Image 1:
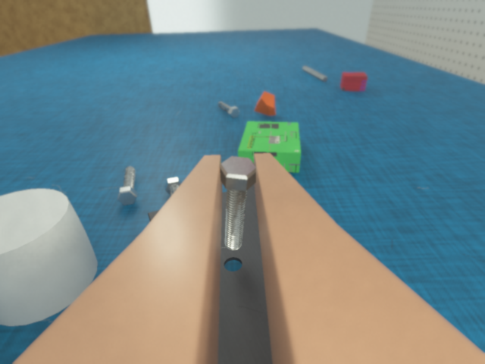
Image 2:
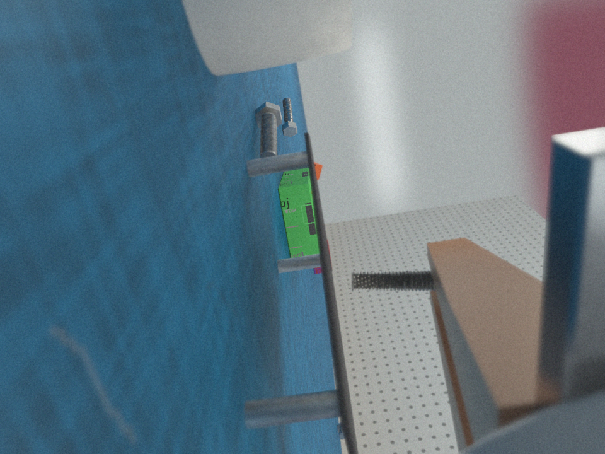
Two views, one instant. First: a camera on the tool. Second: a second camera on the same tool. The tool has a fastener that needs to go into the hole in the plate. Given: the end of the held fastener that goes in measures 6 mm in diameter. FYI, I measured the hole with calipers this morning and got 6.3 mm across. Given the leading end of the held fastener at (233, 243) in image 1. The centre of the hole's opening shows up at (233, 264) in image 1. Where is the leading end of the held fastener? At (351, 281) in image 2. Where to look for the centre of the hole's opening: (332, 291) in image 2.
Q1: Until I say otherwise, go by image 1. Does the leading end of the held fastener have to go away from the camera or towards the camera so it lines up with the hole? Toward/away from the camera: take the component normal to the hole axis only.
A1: towards
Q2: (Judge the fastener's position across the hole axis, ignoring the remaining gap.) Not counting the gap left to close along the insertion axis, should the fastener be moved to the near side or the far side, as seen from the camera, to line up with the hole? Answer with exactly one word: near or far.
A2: near
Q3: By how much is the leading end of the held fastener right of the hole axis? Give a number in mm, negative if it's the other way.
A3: 0
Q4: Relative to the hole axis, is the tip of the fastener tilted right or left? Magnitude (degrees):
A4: left, 5°
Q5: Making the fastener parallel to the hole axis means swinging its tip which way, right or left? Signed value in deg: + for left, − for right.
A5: -5
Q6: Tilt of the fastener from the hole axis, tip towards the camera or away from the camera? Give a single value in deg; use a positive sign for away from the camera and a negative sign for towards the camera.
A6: +7
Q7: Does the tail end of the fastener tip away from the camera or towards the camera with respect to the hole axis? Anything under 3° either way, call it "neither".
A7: towards
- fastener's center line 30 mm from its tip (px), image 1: (238, 173)
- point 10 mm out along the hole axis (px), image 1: (231, 242)
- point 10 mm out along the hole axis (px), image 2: (369, 286)
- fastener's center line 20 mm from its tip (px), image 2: (425, 280)
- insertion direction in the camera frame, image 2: [-0.99, 0.15, 0.06]
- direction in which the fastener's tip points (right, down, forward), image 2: [-0.99, 0.02, 0.13]
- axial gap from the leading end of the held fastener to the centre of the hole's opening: 6 mm
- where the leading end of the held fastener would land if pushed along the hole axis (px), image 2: (332, 284)
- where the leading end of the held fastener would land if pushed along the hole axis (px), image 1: (233, 255)
